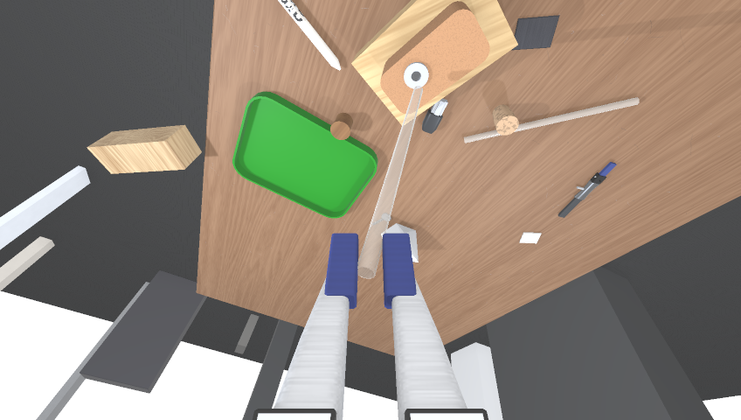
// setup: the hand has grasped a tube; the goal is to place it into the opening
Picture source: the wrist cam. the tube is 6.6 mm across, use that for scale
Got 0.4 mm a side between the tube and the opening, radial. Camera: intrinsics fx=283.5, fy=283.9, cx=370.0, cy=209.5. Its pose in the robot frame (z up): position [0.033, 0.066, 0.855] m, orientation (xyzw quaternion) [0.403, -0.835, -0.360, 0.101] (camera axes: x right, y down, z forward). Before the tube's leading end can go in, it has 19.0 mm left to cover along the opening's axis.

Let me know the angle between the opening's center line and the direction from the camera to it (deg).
18°
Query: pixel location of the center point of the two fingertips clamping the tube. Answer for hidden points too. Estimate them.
[370, 240]
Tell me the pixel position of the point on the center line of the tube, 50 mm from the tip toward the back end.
[409, 122]
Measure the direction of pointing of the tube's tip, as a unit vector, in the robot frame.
[-0.07, -0.08, -0.99]
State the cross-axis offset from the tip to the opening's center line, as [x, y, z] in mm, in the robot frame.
[3.7, -0.6, 0.0]
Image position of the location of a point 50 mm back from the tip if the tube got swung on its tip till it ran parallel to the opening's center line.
[418, 122]
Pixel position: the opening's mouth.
[416, 76]
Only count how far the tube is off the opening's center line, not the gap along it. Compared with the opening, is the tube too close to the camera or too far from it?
Too far
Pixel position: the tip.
[418, 90]
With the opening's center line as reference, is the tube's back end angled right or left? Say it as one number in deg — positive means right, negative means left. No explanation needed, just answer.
-6
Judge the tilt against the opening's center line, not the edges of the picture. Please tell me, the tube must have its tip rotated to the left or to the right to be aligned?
To the left.
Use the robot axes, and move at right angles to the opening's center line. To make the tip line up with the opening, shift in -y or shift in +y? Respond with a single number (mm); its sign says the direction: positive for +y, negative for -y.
-0.6
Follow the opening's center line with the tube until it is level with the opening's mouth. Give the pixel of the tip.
[418, 80]
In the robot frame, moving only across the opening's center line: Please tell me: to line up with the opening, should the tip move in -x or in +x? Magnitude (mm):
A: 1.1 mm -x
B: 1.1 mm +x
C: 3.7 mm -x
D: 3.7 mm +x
D
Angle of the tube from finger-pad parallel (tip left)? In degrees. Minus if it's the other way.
-13
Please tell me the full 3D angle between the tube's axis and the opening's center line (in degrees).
6°
